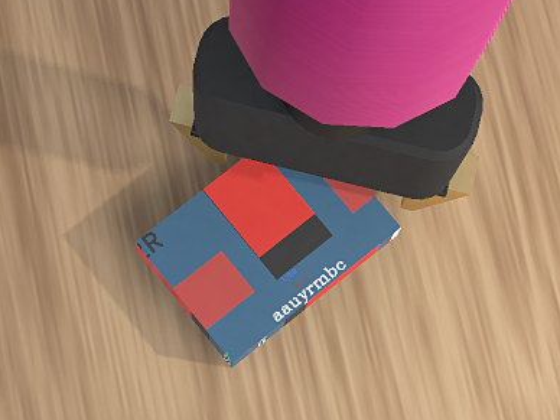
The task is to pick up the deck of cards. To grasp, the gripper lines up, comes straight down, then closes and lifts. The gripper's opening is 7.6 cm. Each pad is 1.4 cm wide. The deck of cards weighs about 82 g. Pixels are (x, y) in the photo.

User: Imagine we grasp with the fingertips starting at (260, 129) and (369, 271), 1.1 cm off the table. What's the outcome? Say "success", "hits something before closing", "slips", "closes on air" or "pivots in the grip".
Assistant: success
